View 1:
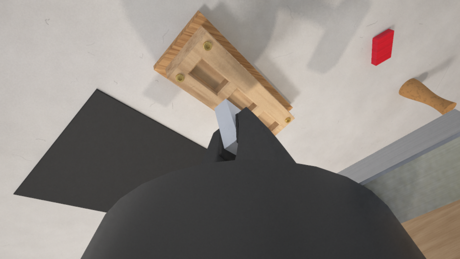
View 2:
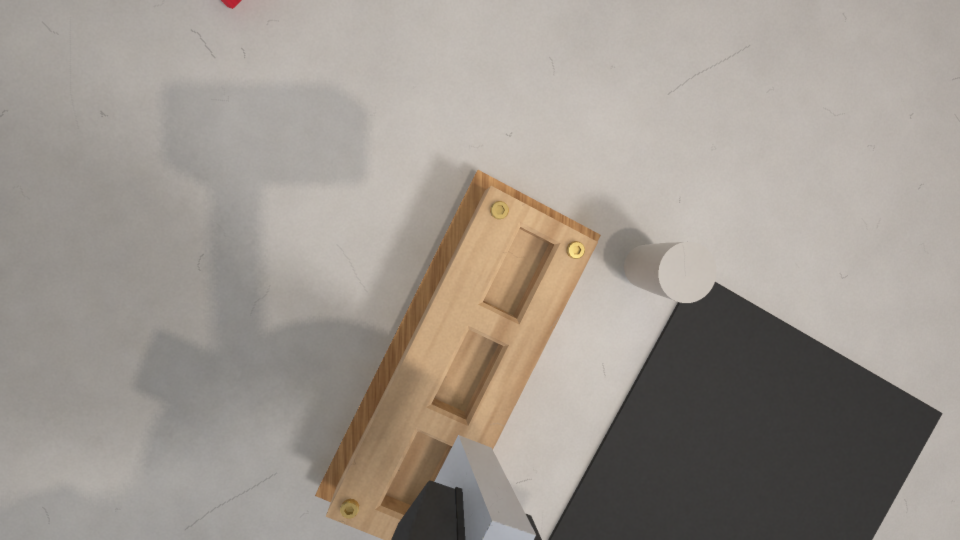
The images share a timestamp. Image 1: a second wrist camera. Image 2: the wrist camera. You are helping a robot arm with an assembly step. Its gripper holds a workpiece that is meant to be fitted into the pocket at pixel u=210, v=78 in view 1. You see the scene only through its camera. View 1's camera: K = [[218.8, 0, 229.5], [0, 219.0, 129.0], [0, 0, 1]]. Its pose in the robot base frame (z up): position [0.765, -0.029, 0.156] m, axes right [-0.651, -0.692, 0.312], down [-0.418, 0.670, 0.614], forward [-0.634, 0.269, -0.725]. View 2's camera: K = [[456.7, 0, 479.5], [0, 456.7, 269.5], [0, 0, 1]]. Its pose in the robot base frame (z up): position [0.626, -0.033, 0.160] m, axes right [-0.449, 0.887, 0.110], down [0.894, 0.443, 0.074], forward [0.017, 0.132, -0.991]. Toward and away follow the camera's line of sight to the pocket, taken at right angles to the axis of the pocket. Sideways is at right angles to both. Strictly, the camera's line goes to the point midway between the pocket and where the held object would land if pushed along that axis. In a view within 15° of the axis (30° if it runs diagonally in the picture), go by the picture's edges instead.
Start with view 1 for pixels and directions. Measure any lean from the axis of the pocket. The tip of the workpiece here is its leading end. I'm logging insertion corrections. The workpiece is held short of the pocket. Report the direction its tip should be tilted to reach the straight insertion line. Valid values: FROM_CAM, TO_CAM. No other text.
FROM_CAM

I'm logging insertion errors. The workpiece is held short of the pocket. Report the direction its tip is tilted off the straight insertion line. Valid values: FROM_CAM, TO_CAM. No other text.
TO_CAM

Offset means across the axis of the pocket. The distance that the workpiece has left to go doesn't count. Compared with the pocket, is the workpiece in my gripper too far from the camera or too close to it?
It's too far from the camera.

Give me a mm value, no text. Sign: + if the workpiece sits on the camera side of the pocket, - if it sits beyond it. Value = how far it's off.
-16

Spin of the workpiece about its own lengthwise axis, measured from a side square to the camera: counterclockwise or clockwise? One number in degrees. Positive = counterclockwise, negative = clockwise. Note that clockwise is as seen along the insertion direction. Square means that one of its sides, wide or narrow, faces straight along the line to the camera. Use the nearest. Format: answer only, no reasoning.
27
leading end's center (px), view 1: (232, 112)
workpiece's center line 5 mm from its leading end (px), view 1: (234, 117)
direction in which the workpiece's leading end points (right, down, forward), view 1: [-0.21, -0.70, 0.68]
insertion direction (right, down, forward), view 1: [-0.31, -0.61, 0.73]
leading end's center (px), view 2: (454, 482)
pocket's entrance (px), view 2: (416, 477)
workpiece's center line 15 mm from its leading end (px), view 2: (466, 520)
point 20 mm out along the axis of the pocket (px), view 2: (414, 517)
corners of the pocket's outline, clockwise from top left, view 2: (417, 432), (452, 448), (415, 522), (379, 507)
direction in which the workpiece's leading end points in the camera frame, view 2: [-0.24, -0.14, 0.96]
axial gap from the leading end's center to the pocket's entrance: 25 mm
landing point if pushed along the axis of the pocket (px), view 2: (449, 439)
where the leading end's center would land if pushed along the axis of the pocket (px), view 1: (221, 93)
